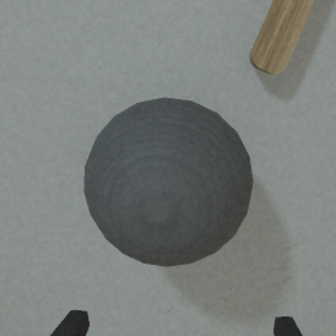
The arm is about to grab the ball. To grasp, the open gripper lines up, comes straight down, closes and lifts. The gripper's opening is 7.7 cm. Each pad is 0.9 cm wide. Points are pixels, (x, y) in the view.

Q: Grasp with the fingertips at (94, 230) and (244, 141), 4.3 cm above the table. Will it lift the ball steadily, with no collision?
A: Yes.
